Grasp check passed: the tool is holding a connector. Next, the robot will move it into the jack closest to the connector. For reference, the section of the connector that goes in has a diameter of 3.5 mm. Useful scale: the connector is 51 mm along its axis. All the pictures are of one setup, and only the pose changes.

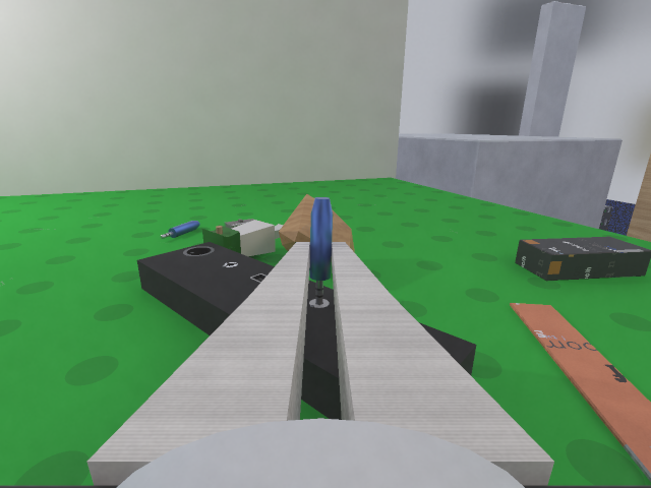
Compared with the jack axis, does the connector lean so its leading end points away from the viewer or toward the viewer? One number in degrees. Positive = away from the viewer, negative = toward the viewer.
-2

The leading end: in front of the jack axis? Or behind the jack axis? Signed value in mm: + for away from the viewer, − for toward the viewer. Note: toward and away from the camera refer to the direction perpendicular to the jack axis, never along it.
-2.8

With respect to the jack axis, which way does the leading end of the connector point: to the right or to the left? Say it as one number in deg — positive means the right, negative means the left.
-1
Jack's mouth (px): (319, 303)
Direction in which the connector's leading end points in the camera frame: [-0.03, 0.96, 0.29]

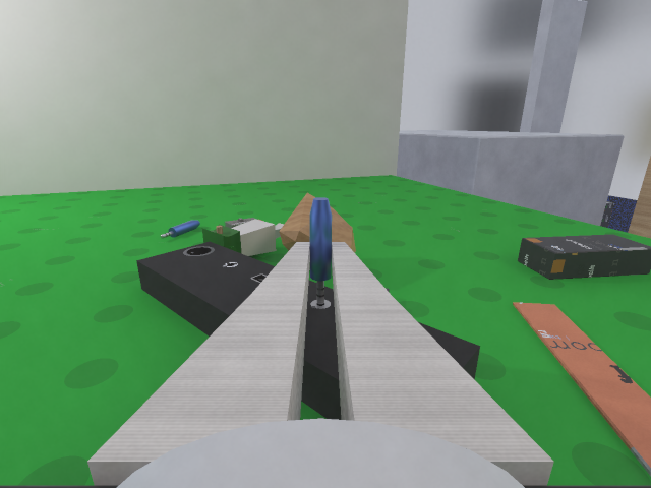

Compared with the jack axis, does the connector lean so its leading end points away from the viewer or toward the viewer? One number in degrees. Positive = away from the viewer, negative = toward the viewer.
0

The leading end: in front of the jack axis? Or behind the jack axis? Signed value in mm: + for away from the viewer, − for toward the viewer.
0.0

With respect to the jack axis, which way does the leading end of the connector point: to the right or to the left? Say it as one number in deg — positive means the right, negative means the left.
0
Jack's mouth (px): (320, 304)
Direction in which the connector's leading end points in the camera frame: [0.00, 0.94, 0.33]

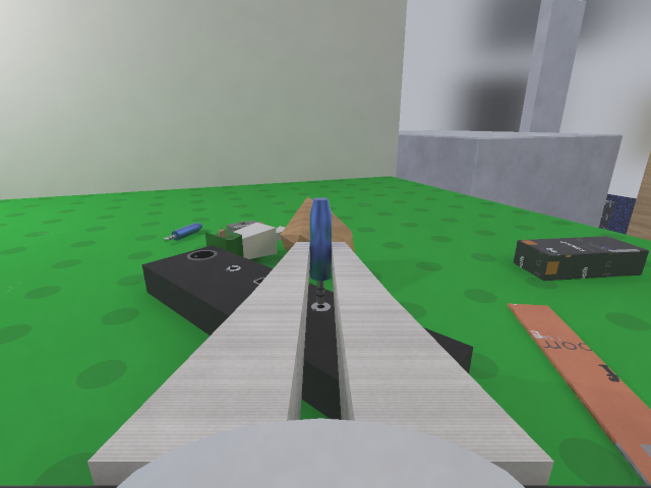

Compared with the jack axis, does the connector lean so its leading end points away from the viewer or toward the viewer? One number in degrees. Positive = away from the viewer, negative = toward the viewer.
0

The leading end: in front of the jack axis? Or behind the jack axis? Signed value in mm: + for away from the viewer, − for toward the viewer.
-5.4

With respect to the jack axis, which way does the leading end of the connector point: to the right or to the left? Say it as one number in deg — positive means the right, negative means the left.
0
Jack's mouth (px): (320, 306)
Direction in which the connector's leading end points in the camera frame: [0.00, 0.94, 0.33]

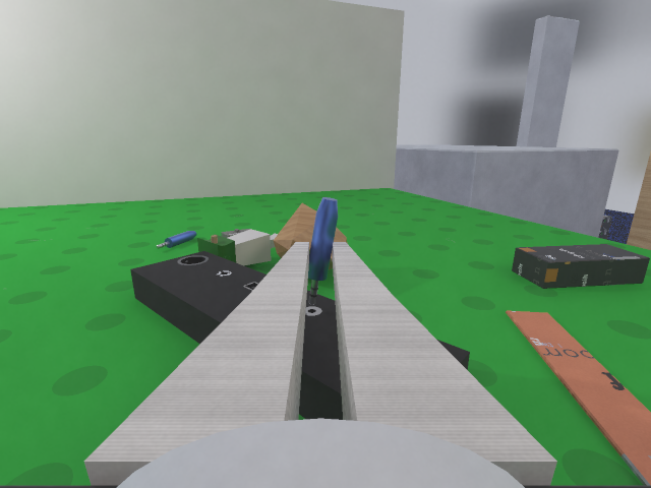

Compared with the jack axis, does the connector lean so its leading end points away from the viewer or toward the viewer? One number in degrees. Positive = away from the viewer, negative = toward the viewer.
0

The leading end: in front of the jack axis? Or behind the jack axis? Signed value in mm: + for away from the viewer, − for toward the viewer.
0.0

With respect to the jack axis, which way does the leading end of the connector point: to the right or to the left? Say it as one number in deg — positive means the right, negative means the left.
-9
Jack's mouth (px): (311, 311)
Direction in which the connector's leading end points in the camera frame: [-0.16, 0.94, 0.29]

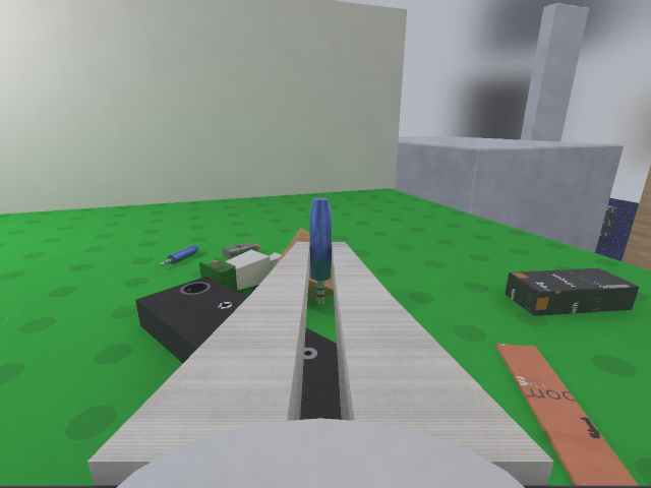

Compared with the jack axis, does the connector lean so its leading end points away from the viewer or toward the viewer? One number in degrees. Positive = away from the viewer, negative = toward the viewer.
0

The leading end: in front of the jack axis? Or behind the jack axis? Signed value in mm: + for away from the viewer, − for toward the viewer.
-0.2

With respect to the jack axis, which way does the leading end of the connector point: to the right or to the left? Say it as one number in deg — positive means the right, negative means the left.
0
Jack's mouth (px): (308, 353)
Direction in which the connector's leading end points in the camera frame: [0.00, 0.94, 0.33]
